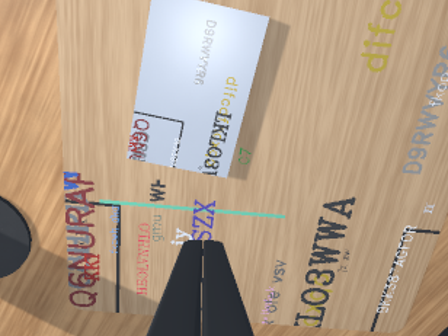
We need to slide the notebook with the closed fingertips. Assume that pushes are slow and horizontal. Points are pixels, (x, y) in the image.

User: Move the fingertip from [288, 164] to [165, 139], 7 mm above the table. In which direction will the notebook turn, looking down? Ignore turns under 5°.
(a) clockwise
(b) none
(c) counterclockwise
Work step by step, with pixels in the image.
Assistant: In the image, it goes mostly left.
The center of mass is at [193, 90].
The push's line passes below the center of mass.
Pushing left, below the center of mass, turns it clockwise.
Answer: a
